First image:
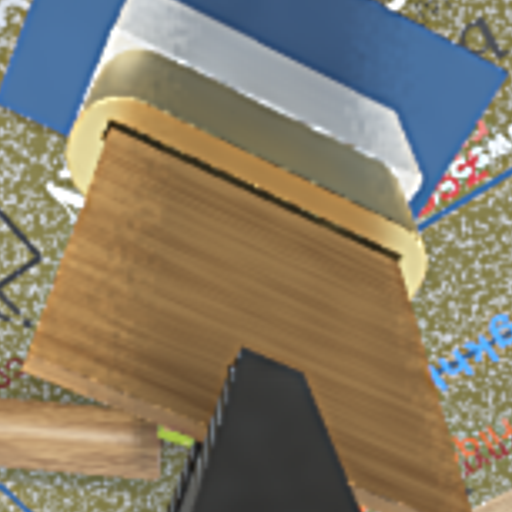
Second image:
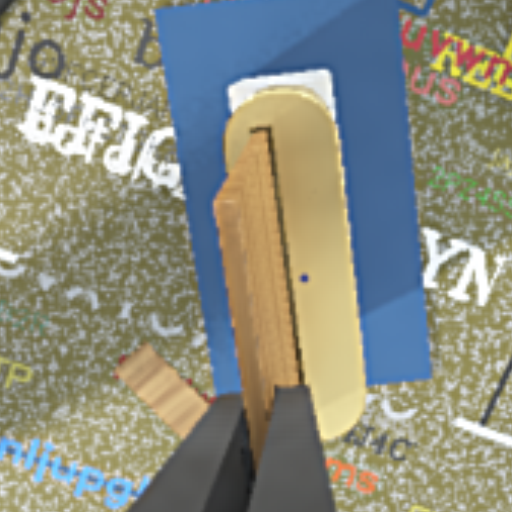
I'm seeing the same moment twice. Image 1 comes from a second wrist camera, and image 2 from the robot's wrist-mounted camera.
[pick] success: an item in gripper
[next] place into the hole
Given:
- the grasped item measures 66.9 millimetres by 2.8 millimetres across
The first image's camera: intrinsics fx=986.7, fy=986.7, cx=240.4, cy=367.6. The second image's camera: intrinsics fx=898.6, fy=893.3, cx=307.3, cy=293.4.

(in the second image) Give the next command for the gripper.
It's lined up and straight, so guide it straight in.
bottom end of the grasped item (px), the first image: (257, 203)
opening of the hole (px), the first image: (256, 199)
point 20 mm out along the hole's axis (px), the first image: (258, 239)
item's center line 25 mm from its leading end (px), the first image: (258, 255)
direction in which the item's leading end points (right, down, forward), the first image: [0.01, -0.53, 0.85]
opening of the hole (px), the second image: (280, 280)
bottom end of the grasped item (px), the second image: (279, 283)
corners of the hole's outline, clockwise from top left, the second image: (249, 128), (270, 126), (308, 419), (289, 421)
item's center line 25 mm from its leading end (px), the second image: (276, 316)
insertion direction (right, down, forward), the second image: [0.00, -0.27, 0.96]
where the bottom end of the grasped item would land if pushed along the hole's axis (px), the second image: (280, 280)
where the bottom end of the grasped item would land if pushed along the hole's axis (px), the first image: (257, 199)
